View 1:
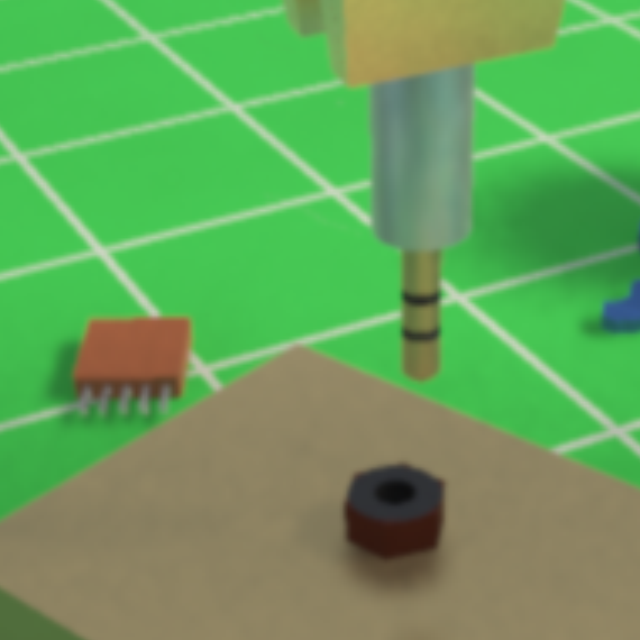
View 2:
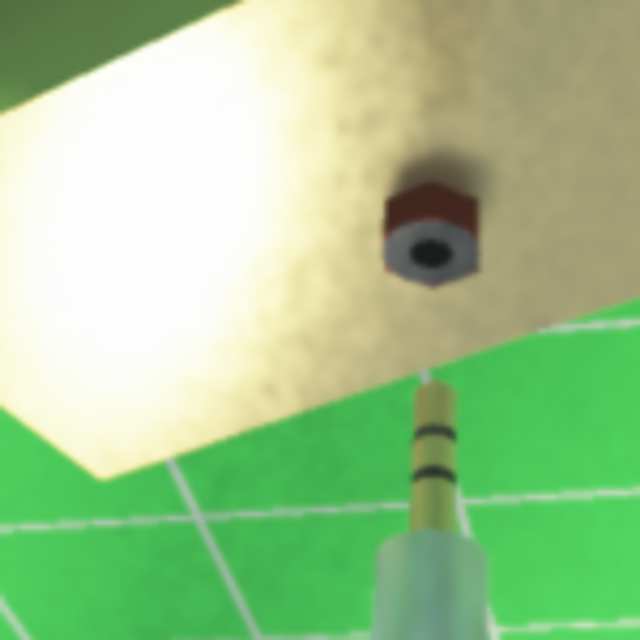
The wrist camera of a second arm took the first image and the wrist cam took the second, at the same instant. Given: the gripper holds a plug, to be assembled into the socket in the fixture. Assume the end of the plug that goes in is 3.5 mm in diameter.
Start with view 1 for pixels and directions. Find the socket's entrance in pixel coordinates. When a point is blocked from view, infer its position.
(395, 492)
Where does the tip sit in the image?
(420, 374)
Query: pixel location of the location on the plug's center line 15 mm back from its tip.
(421, 216)
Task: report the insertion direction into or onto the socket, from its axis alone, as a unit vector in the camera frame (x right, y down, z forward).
[0.04, 0.77, 0.63]
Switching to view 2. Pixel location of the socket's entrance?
(431, 253)
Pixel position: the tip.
(436, 389)
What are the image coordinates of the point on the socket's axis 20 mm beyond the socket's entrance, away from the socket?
(425, 466)
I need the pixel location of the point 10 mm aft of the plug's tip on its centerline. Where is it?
(433, 506)
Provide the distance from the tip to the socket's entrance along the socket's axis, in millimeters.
12
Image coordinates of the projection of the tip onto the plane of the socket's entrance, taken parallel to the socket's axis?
(438, 273)
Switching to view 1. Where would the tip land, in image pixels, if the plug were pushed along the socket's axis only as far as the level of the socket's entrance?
(420, 482)
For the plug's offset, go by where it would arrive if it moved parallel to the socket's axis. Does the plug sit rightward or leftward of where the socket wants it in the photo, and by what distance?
Rightward, 2 mm
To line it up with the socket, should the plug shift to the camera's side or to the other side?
the camera's side
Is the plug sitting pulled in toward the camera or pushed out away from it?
Pushed out away from the camera, 2 mm.
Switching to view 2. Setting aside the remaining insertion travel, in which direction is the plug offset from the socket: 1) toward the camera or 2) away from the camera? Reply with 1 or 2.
2
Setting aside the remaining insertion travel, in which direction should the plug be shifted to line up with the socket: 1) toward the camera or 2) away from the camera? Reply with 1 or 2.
1
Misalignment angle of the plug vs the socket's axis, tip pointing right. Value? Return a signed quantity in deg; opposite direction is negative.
0
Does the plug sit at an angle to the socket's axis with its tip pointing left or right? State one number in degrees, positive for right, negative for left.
0
